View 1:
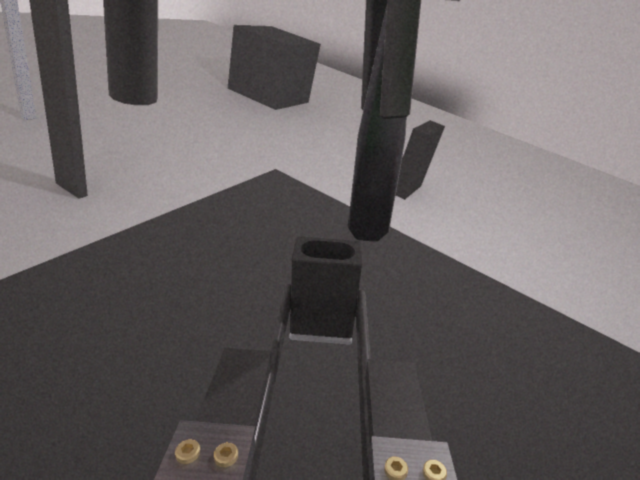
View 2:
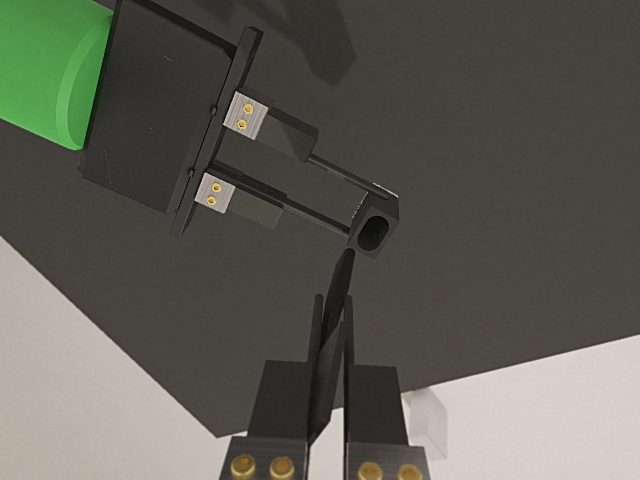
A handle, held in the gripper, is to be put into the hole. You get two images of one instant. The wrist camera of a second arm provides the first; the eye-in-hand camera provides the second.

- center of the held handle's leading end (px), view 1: x=367, y=238
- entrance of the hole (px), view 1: x=327, y=249
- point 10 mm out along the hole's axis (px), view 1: x=329, y=226
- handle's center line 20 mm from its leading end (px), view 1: x=374, y=185
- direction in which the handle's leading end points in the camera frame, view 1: [-0.07, 0.84, 0.53]
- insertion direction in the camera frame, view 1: [-0.06, 0.85, 0.52]
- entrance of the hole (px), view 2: x=372, y=233
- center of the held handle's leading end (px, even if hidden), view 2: x=346, y=256
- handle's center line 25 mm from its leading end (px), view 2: x=340, y=281
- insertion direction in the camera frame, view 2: [0.14, -0.41, 0.90]
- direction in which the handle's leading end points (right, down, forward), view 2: [0.15, -0.41, 0.90]
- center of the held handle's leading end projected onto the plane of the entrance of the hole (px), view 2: x=348, y=247
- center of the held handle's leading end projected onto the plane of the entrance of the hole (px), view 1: x=363, y=263
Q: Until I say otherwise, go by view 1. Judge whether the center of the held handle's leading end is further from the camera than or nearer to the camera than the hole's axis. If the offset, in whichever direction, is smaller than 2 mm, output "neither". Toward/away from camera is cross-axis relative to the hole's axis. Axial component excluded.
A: nearer
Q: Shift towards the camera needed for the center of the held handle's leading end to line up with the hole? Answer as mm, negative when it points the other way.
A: -6
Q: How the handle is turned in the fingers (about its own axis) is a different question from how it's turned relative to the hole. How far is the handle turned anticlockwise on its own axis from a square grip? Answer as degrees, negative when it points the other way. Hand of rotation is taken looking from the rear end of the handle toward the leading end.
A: -25
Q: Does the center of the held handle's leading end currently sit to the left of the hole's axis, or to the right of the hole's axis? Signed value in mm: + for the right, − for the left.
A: 14
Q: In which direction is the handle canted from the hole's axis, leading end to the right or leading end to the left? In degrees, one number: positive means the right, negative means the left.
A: 0
